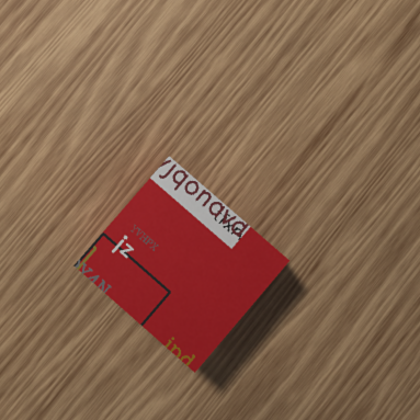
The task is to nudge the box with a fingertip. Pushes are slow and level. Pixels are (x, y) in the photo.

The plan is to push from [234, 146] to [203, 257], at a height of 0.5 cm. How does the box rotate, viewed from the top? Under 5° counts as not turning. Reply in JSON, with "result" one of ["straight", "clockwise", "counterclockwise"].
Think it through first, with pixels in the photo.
In the photo, it goes mostly down.
The center of mass is at [183, 257].
The push's line passes right of the center of mass.
Pushing down, right of the center of mass, turns it clockwise.
Answer: {"result": "clockwise"}
